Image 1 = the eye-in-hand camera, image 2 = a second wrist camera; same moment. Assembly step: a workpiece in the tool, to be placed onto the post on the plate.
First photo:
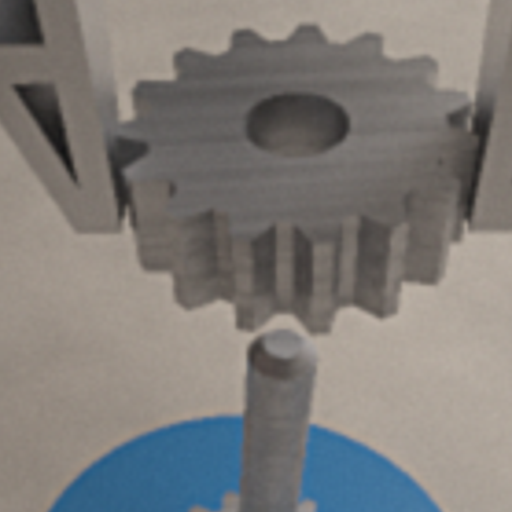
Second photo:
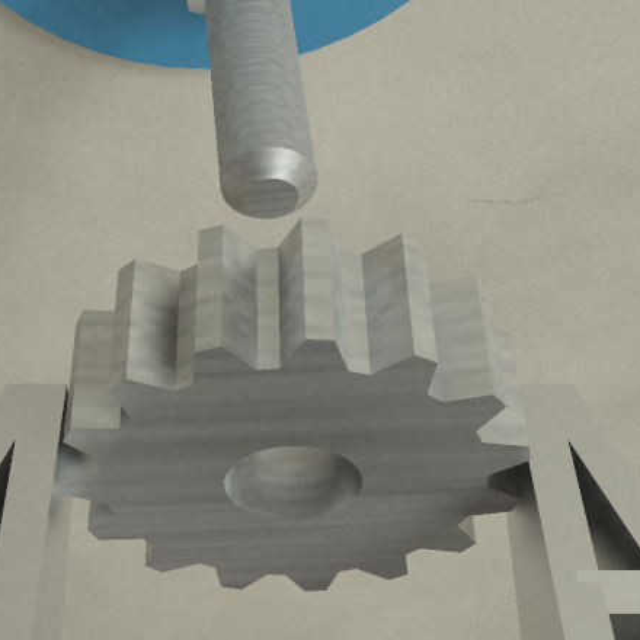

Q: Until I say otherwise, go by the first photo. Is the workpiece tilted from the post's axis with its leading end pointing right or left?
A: Right

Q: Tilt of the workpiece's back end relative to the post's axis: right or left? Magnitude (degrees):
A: Left, 4°

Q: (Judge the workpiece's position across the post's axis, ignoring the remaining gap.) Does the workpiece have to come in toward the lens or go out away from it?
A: out

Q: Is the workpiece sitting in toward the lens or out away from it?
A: in
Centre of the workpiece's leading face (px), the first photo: (295, 218)
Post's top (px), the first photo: (283, 343)
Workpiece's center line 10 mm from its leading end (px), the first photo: (296, 130)
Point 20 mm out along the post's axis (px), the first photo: (297, 198)
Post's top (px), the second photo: (270, 199)
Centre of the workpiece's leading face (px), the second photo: (290, 369)
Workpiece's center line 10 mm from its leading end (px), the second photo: (293, 477)
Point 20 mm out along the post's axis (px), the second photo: (292, 379)
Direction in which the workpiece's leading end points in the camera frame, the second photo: [0.00, -0.79, 0.62]
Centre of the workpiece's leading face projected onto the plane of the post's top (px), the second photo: (270, 205)
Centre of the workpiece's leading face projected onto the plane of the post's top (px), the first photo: (283, 348)

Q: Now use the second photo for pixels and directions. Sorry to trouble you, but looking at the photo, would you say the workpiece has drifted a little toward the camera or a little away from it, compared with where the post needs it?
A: away

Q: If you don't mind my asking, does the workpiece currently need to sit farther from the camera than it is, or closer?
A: closer
